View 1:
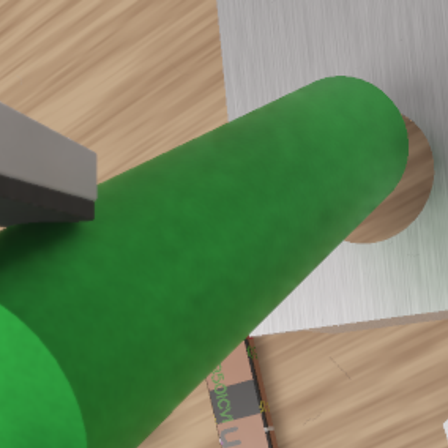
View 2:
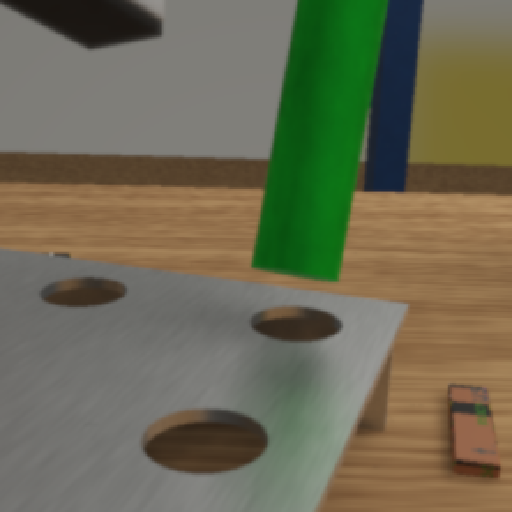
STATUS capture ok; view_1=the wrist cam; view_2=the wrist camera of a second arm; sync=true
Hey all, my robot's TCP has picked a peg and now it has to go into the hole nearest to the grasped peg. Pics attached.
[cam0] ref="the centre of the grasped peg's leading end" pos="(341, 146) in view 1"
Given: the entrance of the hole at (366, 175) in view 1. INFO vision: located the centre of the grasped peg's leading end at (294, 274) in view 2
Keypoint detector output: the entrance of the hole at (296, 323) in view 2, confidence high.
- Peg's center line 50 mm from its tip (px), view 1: (256, 206)
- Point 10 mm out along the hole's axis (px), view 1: (352, 167)
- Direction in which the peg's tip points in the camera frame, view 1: [0.37, -0.39, 0.84]
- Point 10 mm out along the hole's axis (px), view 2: (297, 295)
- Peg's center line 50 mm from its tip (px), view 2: (321, 121)
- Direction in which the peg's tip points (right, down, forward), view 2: [-0.17, 0.98, 0.02]
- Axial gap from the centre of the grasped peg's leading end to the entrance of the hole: 18.0 mm
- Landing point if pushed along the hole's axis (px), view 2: (292, 326)
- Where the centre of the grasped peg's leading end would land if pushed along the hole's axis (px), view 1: (367, 162)

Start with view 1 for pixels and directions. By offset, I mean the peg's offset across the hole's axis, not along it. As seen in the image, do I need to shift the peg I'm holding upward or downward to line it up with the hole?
downward

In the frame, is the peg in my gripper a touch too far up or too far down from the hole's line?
up

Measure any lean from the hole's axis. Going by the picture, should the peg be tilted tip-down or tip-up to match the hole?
tip-down

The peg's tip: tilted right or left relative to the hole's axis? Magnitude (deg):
Left, 1°

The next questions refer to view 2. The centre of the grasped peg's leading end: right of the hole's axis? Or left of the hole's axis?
Left

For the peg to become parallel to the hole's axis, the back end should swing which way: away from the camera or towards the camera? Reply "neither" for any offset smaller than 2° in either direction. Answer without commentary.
Towards
